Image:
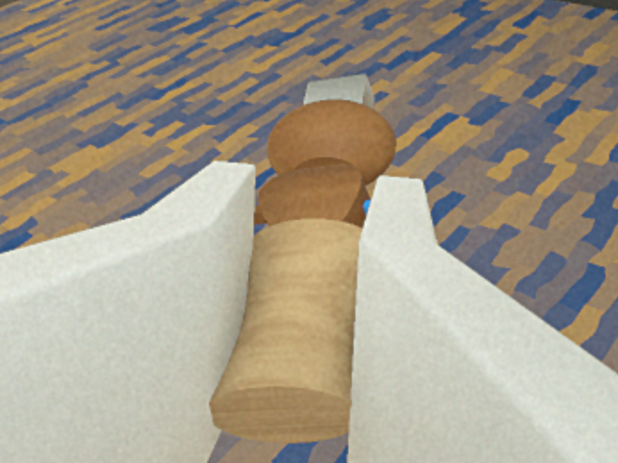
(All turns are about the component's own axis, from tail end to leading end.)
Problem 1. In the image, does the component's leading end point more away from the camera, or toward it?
away
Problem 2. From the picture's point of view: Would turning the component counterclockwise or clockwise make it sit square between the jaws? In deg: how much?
15 degrees clockwise
